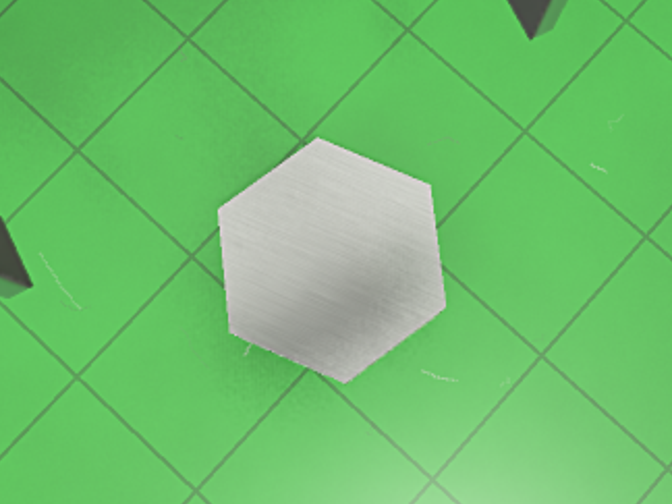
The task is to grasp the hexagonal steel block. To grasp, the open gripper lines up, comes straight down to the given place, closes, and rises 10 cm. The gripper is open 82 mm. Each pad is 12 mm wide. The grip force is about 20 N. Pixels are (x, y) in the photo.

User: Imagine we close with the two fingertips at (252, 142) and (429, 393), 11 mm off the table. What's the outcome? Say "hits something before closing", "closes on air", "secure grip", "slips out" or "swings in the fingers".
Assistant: secure grip
